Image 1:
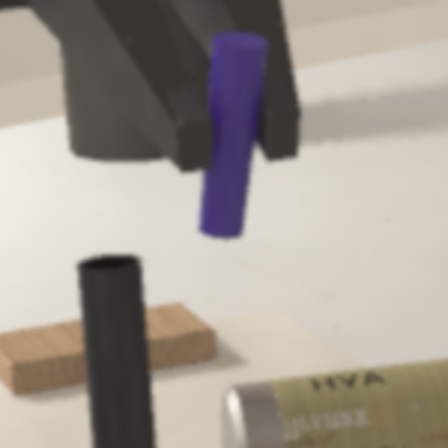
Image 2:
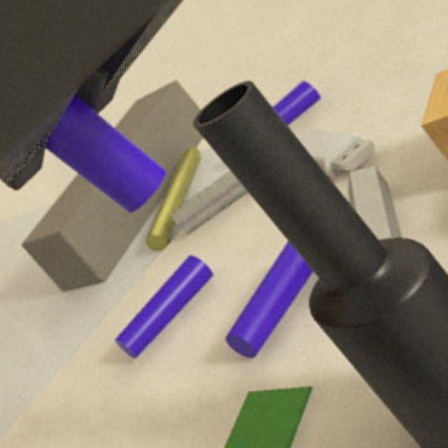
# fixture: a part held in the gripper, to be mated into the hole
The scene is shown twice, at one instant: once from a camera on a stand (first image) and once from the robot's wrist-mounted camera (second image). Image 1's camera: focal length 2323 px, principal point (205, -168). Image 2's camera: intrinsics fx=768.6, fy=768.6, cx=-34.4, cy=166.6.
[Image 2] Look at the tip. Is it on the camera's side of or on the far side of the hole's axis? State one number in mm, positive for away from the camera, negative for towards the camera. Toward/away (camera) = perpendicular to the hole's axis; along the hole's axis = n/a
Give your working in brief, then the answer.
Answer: Image 2: tip at (146, 191), hole at (222, 104)
Image 1: tip at (220, 231), hole at (109, 262)
Let g be the gap along the axis, d the offset away from image 2's camera, and s the offset to the right in image 2
s ≈ -22.0 mm
In image 2 it looks -4.7 mm out along the axis: 0.96 g + 0.28 d + 0.02 s = -4.7
In image 1 it looks 4.6 mm out along the axis: 0.97 g - 0.25 d + 0.06 s = 4.6
Solving: g = 1.2 mm, d = -19.2 mm
Final answer: -19.2
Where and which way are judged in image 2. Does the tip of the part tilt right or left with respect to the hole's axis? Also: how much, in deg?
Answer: right, 11°
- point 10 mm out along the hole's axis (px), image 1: (105, 218)
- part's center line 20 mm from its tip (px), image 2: (65, 125)
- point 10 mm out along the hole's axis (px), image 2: (192, 67)
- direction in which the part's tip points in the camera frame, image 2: [0.78, 0.62, 0.04]
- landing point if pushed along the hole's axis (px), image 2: (150, 195)
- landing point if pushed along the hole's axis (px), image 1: (221, 236)
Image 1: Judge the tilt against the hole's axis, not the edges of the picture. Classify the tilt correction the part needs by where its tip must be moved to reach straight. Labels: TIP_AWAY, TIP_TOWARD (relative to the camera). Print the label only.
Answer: TIP_TOWARD
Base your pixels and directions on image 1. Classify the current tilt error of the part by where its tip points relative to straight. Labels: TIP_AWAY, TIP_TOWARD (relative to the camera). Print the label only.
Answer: TIP_AWAY
